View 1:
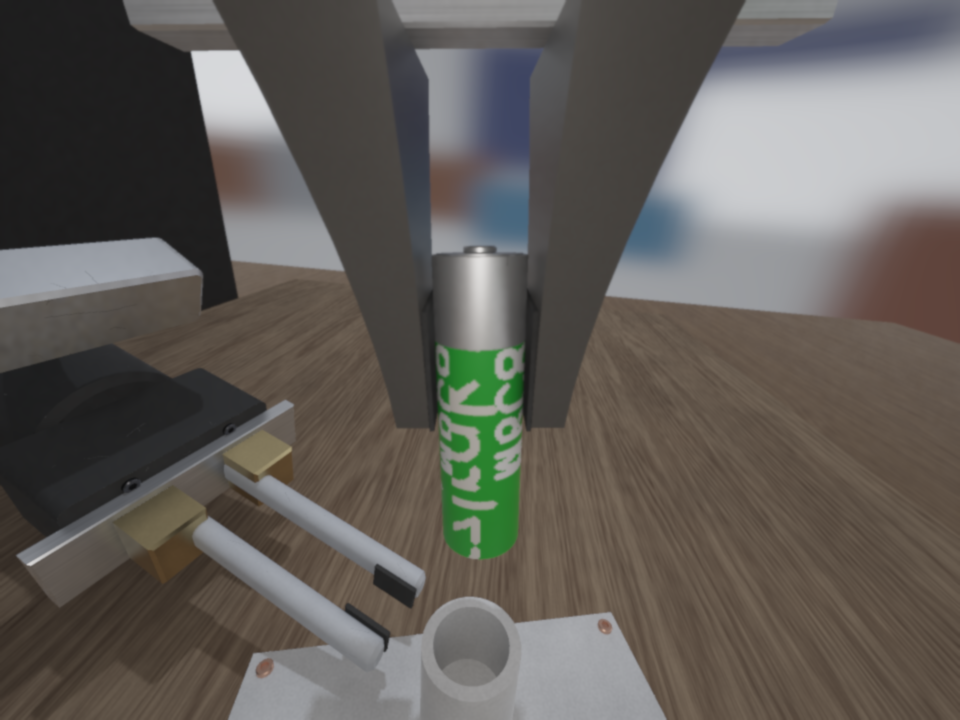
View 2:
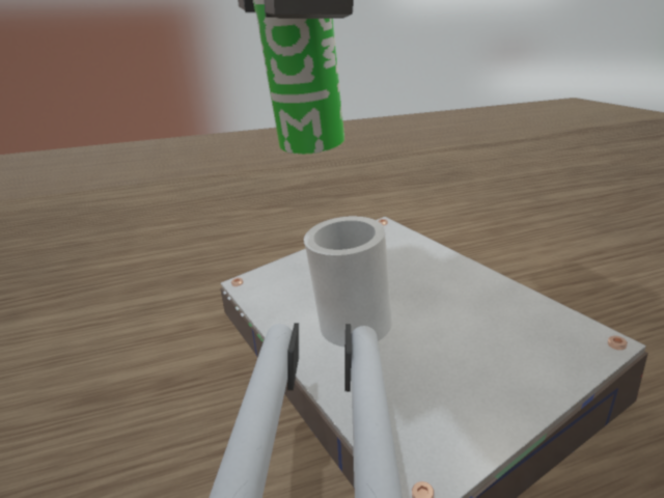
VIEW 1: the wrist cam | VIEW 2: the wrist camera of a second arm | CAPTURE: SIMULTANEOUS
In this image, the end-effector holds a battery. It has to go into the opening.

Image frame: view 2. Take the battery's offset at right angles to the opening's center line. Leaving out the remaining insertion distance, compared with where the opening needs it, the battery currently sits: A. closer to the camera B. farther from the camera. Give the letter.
A
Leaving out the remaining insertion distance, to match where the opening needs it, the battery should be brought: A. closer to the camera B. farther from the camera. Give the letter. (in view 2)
B
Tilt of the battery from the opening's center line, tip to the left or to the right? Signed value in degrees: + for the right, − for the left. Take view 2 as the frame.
-1.0
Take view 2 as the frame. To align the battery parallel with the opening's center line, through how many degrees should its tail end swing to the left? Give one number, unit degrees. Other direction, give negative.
1.0
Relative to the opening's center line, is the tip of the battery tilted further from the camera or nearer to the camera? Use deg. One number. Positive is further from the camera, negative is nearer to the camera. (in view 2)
3.6
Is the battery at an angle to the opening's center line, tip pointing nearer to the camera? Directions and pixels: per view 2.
No
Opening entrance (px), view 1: (471, 642)
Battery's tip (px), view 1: (480, 530)
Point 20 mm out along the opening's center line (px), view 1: (476, 583)
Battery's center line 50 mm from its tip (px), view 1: (480, 330)
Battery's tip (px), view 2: (312, 142)
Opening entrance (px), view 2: (344, 234)
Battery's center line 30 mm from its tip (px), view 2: (296, 24)
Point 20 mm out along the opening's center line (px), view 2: (336, 174)
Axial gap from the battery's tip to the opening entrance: 31 mm
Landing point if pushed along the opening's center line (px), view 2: (326, 239)
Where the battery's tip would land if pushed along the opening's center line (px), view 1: (473, 620)
